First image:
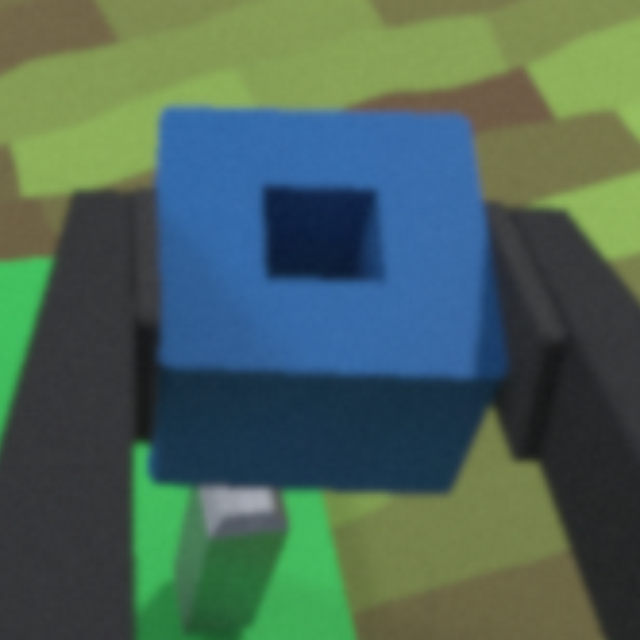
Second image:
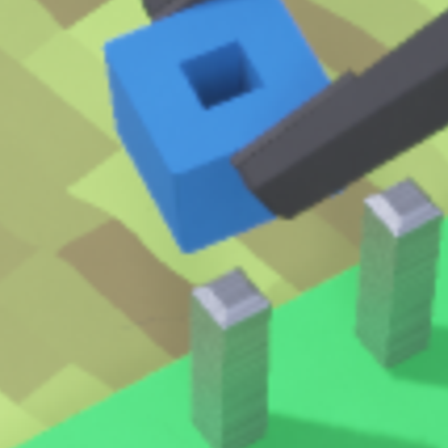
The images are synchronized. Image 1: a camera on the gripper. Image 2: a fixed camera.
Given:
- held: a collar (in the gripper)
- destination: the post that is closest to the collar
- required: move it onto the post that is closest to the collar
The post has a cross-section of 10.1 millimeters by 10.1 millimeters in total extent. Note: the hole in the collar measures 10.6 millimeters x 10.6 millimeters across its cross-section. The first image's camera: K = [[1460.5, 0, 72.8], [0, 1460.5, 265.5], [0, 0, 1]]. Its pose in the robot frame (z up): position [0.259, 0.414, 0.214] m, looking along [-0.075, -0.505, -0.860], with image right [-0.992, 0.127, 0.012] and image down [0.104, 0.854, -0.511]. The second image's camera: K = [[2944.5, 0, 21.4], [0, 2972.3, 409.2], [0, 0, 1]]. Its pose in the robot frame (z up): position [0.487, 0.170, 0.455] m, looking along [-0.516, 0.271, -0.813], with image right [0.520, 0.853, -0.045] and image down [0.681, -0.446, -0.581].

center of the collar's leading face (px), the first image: [293, 362]
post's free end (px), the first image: [244, 488]
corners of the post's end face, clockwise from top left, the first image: [215, 468], [263, 463], [273, 509], [224, 515]
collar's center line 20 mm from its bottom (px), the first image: [319, 244]
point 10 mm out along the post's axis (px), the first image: [253, 456]
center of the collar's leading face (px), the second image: [230, 158]
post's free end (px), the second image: [231, 290]
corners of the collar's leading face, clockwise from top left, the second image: [113, 127], [274, 63], [349, 190], [183, 257]
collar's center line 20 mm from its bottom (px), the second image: [222, 82]
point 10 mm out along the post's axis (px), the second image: [232, 254]
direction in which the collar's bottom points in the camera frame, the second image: [0.12, 0.53, 0.84]
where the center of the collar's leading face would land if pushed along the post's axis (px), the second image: [227, 285]
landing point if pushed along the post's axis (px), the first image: [254, 487]

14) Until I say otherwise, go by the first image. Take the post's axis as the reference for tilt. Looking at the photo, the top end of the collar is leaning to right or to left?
left

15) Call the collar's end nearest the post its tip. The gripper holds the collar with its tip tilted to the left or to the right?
The tip is tilted to the right.

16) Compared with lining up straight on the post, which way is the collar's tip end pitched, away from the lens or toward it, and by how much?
Toward the lens, 5°

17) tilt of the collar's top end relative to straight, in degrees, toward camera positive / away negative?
-5°

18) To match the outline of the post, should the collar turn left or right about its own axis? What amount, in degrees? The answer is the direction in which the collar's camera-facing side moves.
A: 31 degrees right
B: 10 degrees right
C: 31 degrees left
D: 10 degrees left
B

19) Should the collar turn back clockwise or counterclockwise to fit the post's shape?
counterclockwise

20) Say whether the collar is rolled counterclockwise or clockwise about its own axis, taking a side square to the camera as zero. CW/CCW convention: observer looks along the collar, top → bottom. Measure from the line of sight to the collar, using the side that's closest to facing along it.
counterclockwise

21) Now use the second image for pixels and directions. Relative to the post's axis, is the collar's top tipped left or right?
left

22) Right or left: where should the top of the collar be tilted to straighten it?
right

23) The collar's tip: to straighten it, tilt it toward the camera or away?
Toward, by 3°.

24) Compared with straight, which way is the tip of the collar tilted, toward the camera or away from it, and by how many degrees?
Away from the camera, 3°
